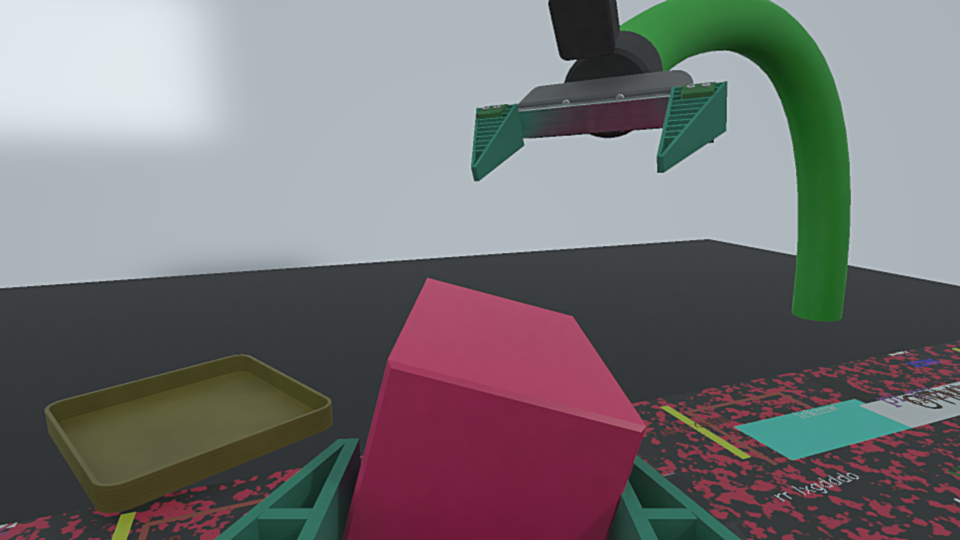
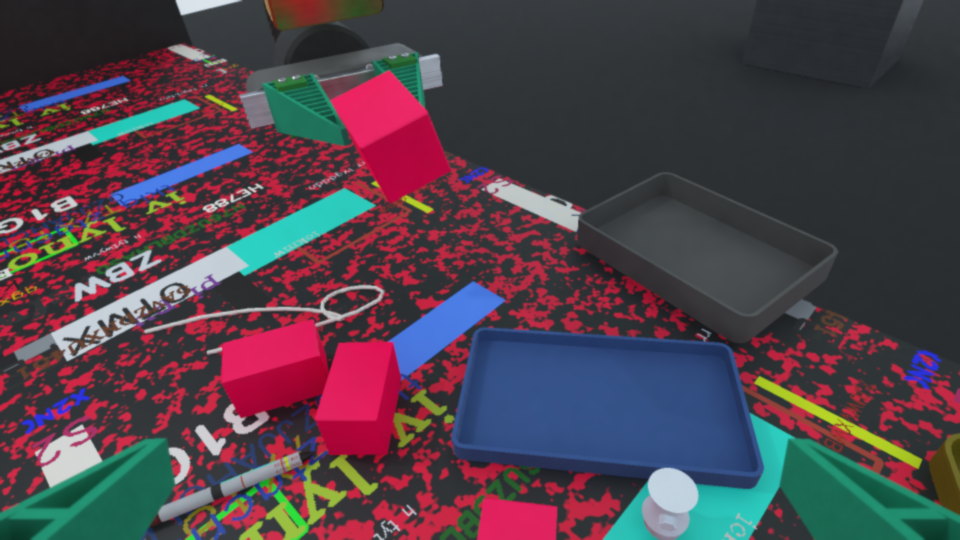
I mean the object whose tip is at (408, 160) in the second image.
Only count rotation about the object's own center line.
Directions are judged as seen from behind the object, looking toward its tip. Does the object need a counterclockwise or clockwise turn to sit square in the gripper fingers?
counterclockwise
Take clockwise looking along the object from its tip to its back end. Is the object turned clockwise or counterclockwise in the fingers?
counterclockwise
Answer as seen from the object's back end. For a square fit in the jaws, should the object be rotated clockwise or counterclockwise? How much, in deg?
counterclockwise, 15°
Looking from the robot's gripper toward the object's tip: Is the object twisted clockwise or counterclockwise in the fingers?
clockwise
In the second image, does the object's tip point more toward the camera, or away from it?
toward
